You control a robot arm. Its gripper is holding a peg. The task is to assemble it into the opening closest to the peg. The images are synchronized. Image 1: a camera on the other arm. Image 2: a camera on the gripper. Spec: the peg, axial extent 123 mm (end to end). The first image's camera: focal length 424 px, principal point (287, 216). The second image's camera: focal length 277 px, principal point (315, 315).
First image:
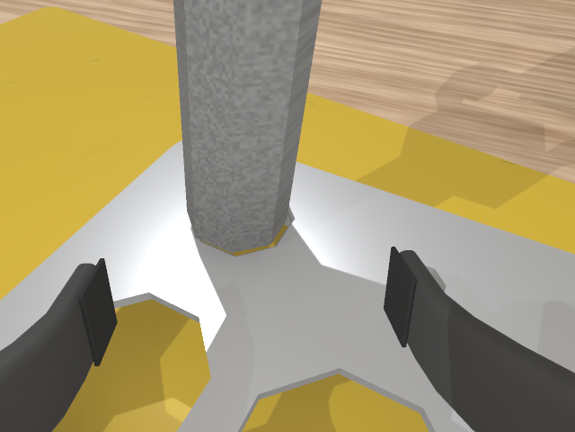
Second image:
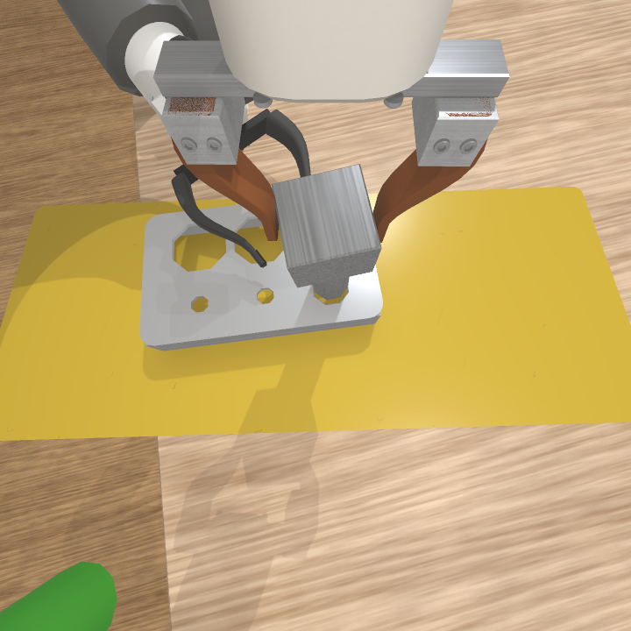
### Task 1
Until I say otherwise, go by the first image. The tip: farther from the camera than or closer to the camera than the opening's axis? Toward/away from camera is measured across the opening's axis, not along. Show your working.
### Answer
The first image: tip at (237, 218), opening at (243, 215)
The second image: tip at (330, 283), opening at (330, 287)
Let g be the gap along the axis, d the offset away from the first image's camera, and s the offset to the right in the first image
s ≈ -2.4 mm
In the first image it looks -0.6 mm out along the axis: 0.68 g + 0.73 d + 0.01 s = -0.6
In the second image it looks 4.1 mm out along the axis: 0.38 g - 0.6 d - 0.71 s = 4.1
Solving: g = 2.0 mm, d = -2.7 mm
So: Closer

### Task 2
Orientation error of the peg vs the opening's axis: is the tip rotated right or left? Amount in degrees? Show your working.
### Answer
Tip at (237, 218)
50 mm back along its center line: (243, 78)
If it were straight, that would be at (219, 83)
The difference has a component of 24.9 px right
At about 3.95 px/mm, that's 24.9 / 3.95 = 6.3 mm
Its rear end leans asin(6.3 / 50) = 7° that way, so its tip points left
So: Left, 7°

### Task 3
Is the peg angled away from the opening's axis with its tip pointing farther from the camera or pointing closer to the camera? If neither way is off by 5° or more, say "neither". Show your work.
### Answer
If it were straight, the peg would be seen about 43° from end-on
It's seen about 46° from end-on
Its rear end leans 46 - 43 = 3° farther from the camera, so its tip points closer to the camera
So: neither

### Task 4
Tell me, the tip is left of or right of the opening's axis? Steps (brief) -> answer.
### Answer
Tip at (237, 218), opening at (243, 215)
Gap along the axis ≈ 2.2 mm
Pushed straight in, it lands at (237, 222)
Its miss has a component of 6.9 px left
Scale that way ≈ 2.92 px/mm
Offset = 6.9 / 2.92 = 2.4 mm
So: Left
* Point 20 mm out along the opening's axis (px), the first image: (238, 172)
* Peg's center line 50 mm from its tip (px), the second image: (328, 264)
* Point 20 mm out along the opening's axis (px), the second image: (331, 278)
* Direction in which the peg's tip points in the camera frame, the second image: [0.08, 0.16, 0.98]
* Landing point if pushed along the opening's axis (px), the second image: (330, 284)
